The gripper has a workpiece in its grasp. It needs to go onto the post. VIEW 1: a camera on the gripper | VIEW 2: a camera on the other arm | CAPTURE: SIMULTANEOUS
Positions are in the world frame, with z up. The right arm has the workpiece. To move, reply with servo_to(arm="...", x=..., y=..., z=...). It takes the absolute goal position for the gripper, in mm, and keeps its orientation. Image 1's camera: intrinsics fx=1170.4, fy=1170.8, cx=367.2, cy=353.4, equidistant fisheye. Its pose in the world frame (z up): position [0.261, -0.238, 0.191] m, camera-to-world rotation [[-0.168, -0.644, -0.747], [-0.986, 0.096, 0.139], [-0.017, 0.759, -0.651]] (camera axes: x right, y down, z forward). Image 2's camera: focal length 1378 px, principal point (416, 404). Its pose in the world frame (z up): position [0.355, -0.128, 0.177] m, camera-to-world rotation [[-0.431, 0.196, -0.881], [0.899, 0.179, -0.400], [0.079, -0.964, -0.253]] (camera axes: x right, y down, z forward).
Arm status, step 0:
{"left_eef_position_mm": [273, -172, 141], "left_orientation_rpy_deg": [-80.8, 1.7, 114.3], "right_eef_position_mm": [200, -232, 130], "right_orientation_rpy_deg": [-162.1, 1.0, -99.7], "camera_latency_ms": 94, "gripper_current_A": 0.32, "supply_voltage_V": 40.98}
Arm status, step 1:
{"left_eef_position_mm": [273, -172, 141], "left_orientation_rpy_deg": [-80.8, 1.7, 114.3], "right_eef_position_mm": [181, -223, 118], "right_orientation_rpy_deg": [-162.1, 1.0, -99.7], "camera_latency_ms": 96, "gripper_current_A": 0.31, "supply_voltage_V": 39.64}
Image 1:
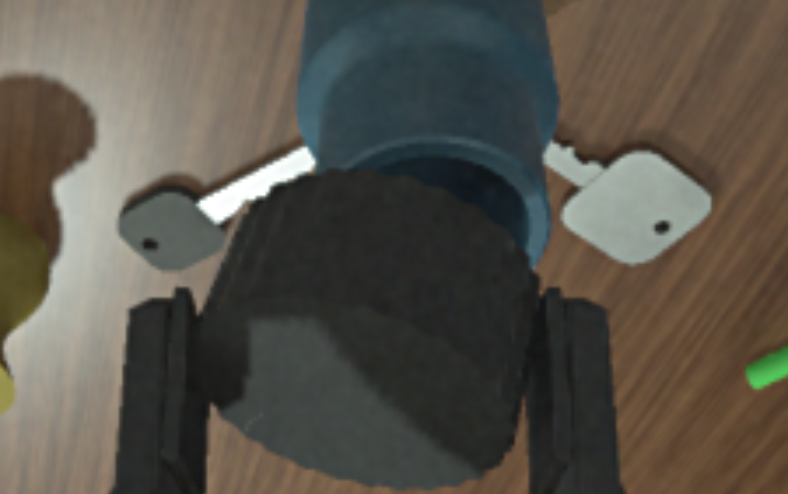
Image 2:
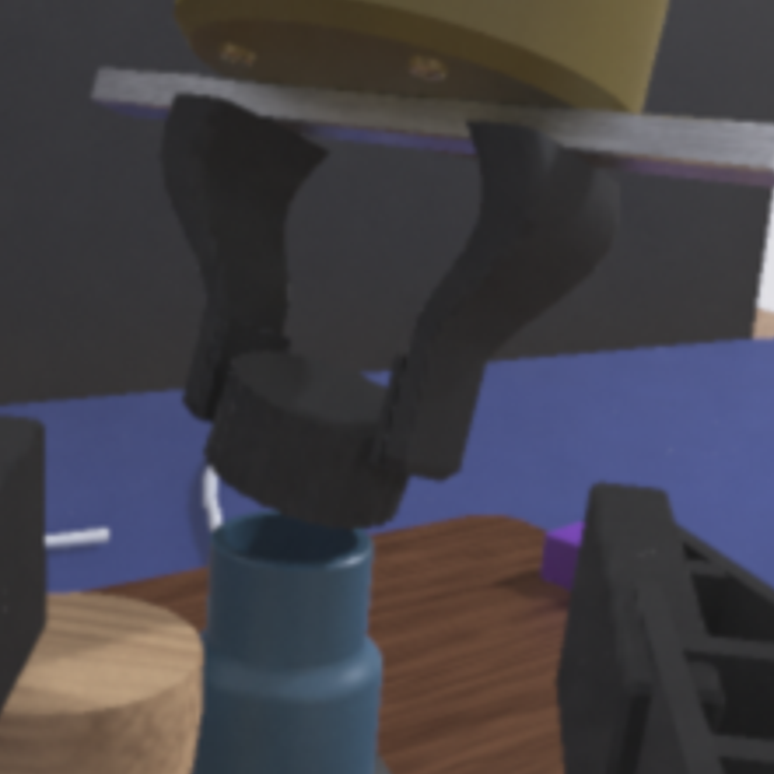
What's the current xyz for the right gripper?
[181, -223, 118]

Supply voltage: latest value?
39.64 V

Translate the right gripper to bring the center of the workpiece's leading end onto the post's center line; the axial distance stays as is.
servo_to(arm="right", x=176, y=-227, z=118)

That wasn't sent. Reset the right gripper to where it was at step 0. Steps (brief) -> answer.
Now at [181, -223, 118]
Move by [19, -9, 12]
x: 181 + 19 = 200
y: -223 - 9 = -232
z: 118 + 12 = 130
Answer: servo_to(arm="right", x=200, y=-232, z=130)

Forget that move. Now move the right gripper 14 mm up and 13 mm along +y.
servo_to(arm="right", x=181, y=-210, z=132)
